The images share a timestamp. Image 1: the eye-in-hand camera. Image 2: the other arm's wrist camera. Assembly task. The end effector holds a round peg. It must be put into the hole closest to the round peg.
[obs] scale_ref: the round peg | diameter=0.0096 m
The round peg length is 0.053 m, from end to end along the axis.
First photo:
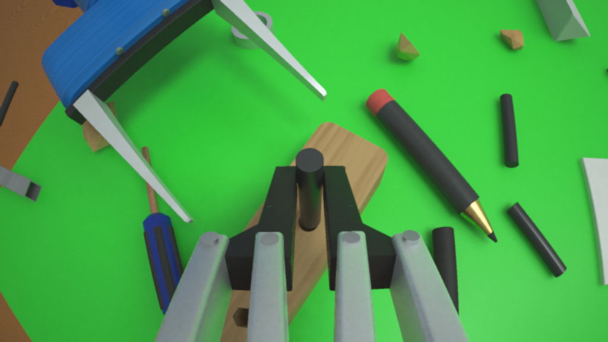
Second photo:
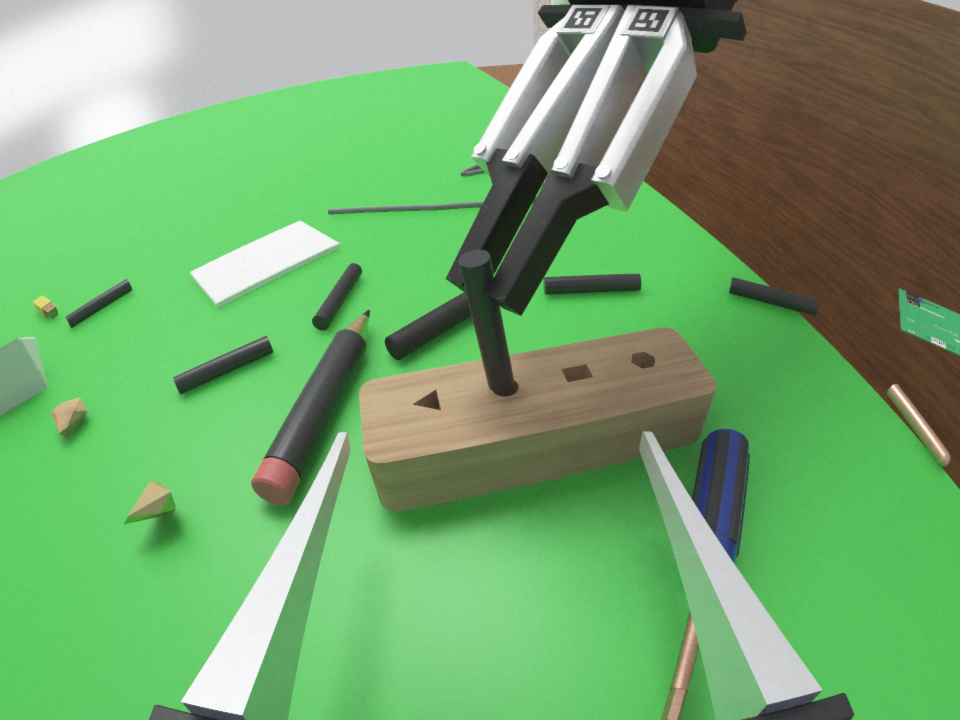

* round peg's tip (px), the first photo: [310, 219]
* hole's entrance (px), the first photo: [308, 221]
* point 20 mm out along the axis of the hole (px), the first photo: [304, 209]
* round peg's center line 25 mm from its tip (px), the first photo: [310, 196]
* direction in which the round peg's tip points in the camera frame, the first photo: [0.01, 0.48, 0.88]
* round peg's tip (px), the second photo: [501, 382]
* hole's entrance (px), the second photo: [505, 387]
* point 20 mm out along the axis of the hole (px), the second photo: [504, 343]
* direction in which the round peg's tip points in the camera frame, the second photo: [0.18, 0.72, 0.67]
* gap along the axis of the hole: 2 mm
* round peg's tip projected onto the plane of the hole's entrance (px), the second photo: [501, 386]
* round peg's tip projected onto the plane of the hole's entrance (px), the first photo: [311, 220]
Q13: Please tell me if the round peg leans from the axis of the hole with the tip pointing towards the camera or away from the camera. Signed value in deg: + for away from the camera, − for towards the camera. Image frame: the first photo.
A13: -5.4
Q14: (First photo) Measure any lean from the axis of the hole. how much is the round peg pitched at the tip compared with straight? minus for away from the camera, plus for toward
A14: +5.4°
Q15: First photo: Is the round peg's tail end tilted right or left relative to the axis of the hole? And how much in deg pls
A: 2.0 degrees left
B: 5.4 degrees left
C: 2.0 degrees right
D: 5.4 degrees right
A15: D
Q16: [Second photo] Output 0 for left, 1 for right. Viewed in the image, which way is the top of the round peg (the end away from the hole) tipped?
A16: 0
